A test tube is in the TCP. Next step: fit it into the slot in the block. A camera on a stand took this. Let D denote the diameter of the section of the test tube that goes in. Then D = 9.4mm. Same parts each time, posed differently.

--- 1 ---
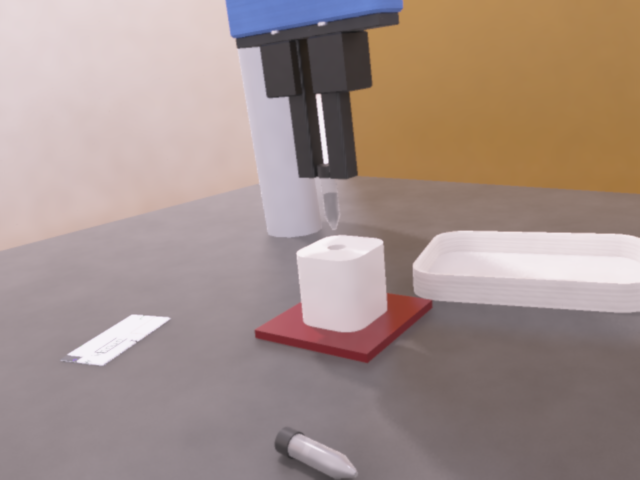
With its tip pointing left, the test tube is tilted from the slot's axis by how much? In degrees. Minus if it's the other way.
-1.7
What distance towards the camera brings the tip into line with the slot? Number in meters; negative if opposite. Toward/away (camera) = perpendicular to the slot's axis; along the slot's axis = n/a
-0.003
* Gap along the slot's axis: 0.012 m

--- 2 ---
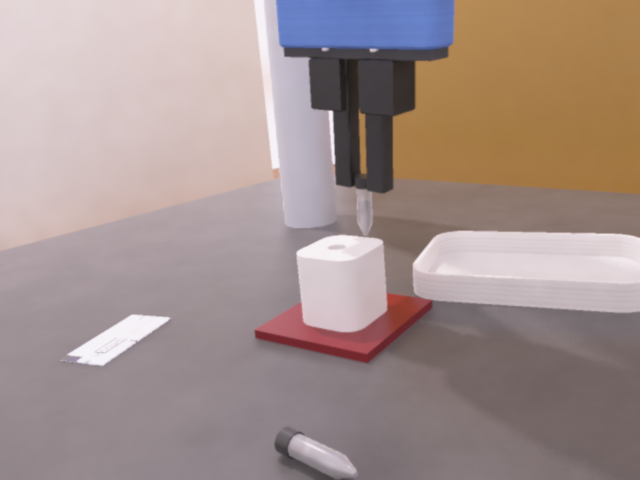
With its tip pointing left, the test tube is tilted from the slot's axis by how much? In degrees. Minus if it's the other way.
+2.2
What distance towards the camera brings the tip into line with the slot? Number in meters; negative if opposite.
+0.022
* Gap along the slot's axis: 0.000 m

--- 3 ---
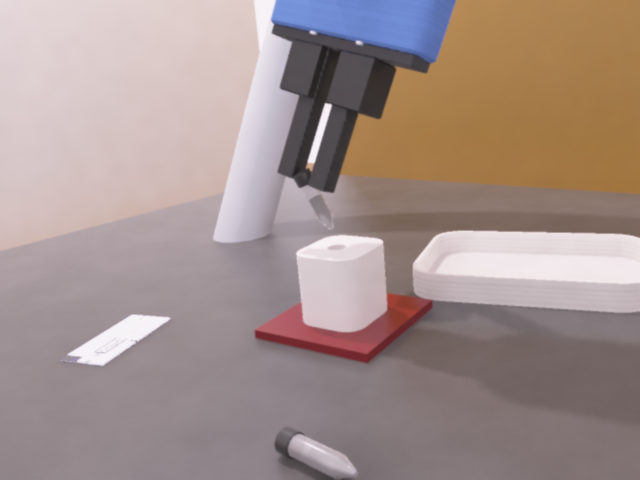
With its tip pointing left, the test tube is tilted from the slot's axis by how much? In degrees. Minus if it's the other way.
-23.0
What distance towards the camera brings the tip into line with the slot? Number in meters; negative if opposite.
+0.003
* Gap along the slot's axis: 0.011 m
